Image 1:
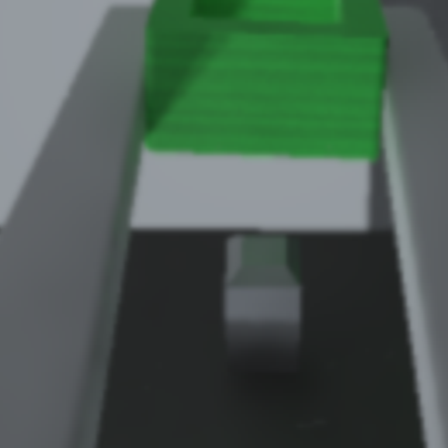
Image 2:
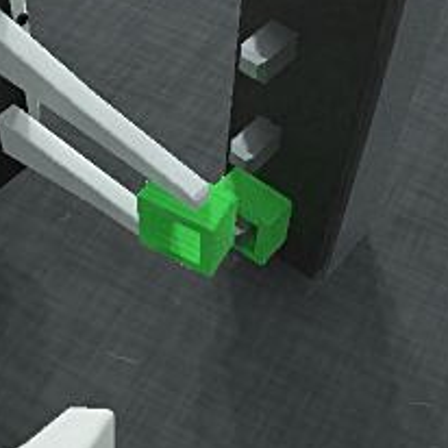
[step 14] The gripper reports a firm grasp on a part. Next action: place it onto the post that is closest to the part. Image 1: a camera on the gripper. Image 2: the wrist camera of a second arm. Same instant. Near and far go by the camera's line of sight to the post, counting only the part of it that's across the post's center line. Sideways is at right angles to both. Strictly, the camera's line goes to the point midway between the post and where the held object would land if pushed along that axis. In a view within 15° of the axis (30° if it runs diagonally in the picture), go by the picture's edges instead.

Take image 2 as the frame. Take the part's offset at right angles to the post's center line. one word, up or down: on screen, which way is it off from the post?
down
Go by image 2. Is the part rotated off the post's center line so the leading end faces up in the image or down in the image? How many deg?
9.8° up
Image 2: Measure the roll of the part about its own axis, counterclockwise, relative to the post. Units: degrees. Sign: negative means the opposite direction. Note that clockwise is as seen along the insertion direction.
0.0
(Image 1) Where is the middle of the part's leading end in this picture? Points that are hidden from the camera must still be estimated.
(262, 109)
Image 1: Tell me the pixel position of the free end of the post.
(263, 250)
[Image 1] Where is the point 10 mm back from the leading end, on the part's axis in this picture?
(265, 35)
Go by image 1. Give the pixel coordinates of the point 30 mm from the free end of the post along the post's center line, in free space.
(265, 63)
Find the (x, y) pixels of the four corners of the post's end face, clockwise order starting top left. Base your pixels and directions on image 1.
(242, 236), (285, 236), (285, 266), (241, 265)
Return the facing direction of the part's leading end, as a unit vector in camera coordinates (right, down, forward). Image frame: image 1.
[-0.03, 0.94, 0.35]
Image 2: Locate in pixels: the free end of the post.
(238, 161)
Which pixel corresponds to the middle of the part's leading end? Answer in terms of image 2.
(198, 203)
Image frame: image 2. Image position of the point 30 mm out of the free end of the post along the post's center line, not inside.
(180, 216)
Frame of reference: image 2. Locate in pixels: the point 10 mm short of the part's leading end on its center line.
(183, 225)
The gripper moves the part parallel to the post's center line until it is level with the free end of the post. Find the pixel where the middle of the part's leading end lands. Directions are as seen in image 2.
(241, 163)
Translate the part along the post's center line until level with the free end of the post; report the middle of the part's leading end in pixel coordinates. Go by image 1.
(261, 244)
